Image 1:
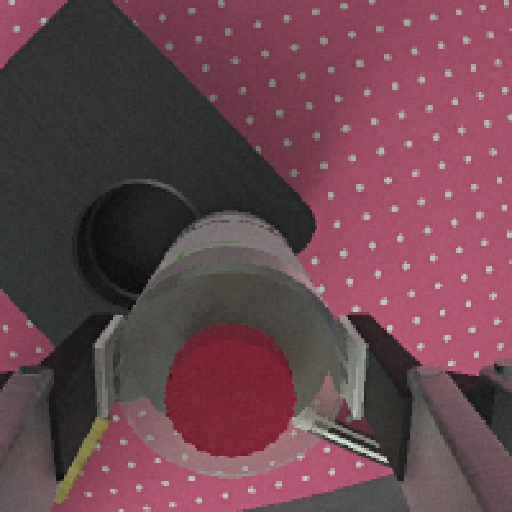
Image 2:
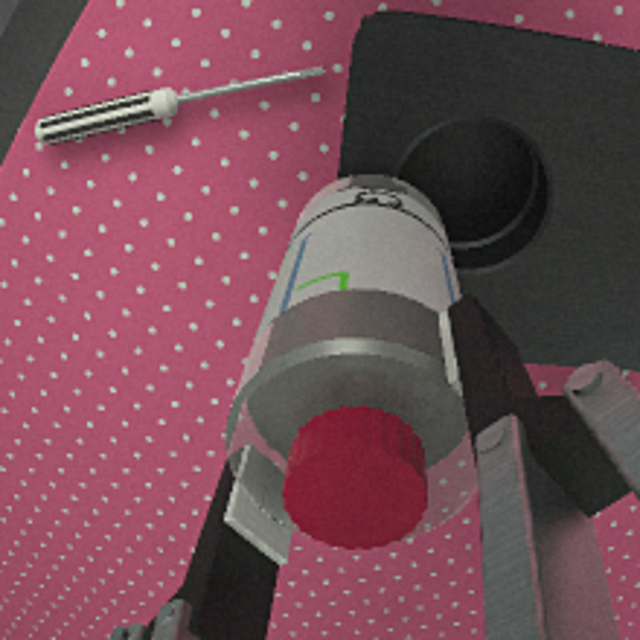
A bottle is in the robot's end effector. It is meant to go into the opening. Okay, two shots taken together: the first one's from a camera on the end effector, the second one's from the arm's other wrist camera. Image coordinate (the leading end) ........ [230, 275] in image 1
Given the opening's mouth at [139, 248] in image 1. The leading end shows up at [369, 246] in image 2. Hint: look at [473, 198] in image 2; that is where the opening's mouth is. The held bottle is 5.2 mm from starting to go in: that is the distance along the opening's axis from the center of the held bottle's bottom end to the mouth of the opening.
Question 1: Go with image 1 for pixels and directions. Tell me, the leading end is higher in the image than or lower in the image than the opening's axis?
lower
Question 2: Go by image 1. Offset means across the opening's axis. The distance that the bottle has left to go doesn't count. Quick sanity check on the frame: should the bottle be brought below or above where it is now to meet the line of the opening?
Above
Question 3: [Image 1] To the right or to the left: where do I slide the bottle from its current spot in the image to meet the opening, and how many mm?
To the left, 38.4 mm
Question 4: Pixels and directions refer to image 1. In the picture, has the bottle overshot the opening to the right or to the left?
It has overshot to the right.
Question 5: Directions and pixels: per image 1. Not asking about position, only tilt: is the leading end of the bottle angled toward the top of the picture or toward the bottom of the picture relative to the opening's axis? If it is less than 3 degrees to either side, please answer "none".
none
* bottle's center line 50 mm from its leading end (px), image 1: [230, 306]
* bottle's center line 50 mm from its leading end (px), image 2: [366, 311]
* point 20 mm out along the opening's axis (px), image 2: [480, 216]
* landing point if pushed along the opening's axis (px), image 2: [370, 241]
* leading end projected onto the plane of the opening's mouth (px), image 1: [230, 273]
